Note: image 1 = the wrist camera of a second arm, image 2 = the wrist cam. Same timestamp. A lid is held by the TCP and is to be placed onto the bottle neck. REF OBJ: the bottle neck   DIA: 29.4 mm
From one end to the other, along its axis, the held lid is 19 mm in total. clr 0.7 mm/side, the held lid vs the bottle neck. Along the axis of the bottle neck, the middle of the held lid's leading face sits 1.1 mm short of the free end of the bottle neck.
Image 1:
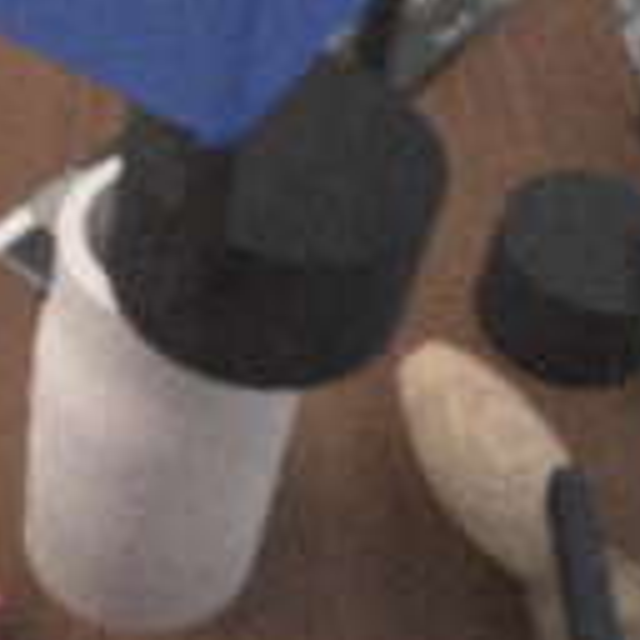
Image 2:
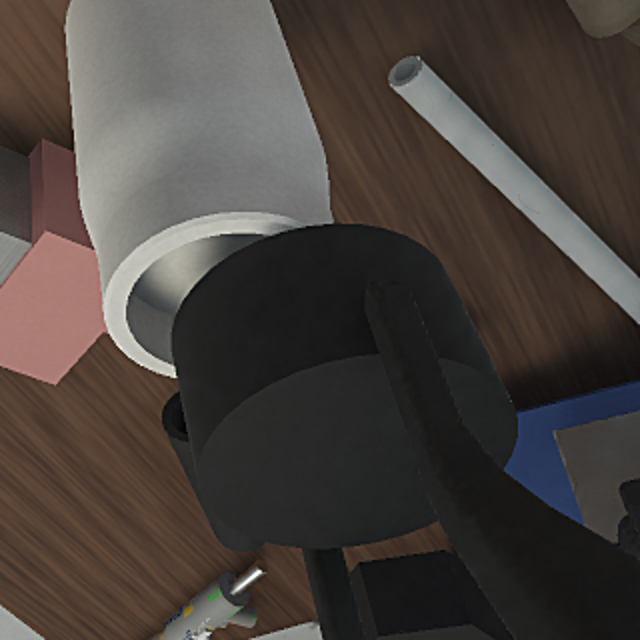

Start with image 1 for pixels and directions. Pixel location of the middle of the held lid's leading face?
[255, 276]
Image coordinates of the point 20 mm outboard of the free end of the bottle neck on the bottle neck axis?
[209, 96]
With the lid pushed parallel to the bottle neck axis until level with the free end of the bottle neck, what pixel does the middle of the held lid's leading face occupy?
[254, 283]
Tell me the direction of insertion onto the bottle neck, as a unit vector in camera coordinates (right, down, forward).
[-0.09, 0.77, 0.64]
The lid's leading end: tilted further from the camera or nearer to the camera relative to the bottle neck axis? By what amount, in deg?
Nearer, 1°
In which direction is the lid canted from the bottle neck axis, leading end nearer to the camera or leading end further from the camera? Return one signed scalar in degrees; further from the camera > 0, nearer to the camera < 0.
-1
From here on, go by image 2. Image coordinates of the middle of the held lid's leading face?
[309, 326]
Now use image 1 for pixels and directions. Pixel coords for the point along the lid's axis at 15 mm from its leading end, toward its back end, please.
[281, 175]
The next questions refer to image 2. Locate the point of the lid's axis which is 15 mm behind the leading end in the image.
[344, 427]
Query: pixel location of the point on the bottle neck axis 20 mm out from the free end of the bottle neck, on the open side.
[257, 447]
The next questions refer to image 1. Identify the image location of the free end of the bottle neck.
[188, 231]
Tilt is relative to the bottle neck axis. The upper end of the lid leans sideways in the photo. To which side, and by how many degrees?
Right, 2°
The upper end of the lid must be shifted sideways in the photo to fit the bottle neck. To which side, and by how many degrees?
Left, 2°
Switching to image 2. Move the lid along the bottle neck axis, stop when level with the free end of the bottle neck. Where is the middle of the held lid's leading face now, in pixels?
[307, 320]
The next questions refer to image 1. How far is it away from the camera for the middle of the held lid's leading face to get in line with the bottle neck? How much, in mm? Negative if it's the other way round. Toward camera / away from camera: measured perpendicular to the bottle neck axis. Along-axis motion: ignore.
6.2
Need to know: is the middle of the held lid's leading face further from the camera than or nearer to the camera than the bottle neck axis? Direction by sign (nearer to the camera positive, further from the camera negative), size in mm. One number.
6.2
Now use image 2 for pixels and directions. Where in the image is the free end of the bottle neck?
[227, 306]
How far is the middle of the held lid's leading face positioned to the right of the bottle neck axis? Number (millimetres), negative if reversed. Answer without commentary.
8.7
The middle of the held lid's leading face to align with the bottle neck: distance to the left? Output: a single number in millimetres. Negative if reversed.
8.7
